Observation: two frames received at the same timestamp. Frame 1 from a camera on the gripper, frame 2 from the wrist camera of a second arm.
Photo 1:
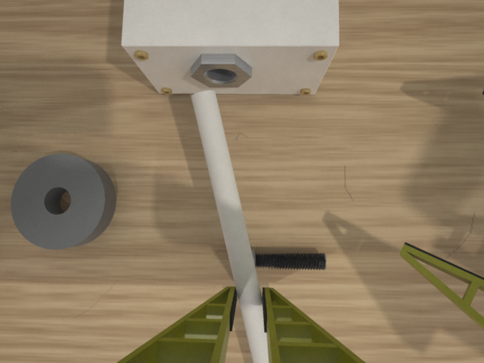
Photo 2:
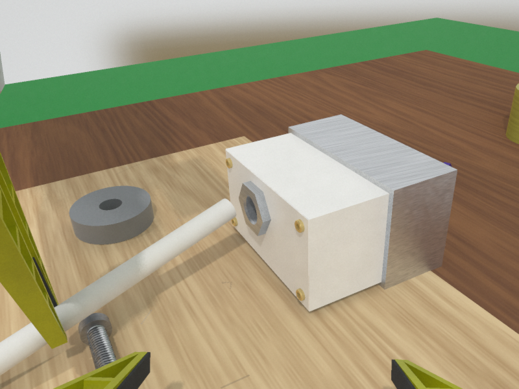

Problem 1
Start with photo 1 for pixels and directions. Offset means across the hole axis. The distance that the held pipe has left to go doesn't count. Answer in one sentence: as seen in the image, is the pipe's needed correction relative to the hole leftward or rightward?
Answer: Its needed correction is rightward.
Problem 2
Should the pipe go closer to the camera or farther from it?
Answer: Closer
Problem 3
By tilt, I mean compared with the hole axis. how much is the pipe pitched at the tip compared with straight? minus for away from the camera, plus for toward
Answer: +8°
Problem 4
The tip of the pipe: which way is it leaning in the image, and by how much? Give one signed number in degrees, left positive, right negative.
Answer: 15°
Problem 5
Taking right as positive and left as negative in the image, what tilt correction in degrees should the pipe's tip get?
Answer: 15°
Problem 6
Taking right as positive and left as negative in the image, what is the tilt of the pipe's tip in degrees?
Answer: -15°
